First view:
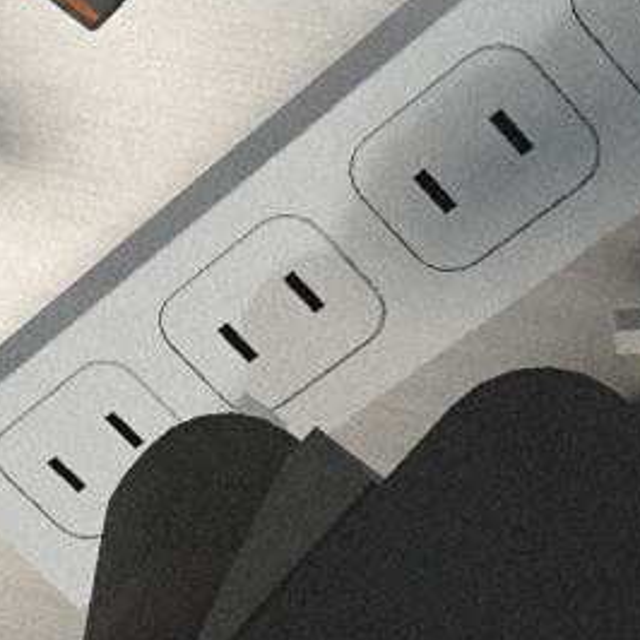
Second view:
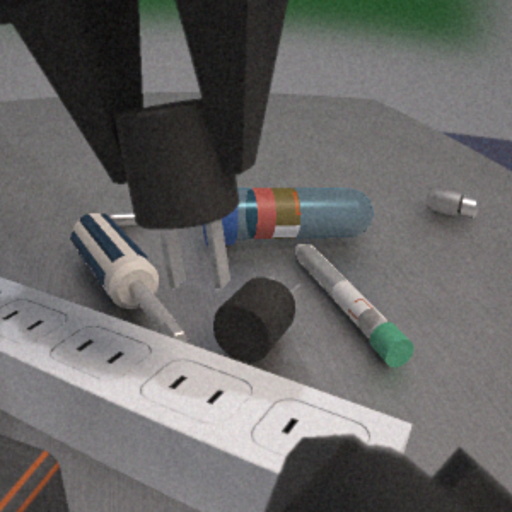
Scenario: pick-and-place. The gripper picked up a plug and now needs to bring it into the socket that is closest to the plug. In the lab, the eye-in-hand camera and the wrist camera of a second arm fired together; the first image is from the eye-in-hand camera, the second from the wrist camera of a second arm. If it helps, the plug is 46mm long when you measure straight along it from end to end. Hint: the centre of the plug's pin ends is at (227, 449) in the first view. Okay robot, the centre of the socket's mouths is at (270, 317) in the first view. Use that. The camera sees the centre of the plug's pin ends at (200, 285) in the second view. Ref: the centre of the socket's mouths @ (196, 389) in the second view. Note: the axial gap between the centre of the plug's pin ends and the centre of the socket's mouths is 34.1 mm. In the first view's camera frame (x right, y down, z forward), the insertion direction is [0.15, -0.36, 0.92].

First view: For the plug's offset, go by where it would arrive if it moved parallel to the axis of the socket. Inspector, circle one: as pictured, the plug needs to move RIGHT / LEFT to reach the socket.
Right
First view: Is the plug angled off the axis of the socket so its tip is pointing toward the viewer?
No
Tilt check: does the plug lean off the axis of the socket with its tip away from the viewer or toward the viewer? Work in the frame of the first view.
Away
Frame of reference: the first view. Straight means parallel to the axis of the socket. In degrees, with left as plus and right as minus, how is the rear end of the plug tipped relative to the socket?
-7°
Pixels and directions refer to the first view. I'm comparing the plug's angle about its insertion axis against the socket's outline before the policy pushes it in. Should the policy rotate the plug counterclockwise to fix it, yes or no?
No.
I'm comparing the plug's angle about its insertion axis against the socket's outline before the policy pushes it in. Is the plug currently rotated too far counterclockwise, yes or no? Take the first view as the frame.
Yes.
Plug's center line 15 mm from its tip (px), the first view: (229, 509)
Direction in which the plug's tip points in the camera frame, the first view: [0.00, -0.23, 0.97]
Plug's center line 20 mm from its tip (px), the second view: (187, 210)
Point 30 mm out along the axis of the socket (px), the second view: (197, 297)
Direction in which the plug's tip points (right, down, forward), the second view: [0.14, 0.86, 0.48]
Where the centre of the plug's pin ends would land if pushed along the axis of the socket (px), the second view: (198, 392)
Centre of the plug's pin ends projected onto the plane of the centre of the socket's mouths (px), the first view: (260, 319)
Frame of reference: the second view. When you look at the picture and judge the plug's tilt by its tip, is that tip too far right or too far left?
The tip is too far right.
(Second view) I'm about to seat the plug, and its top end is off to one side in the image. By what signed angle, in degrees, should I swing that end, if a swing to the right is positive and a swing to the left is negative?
10°
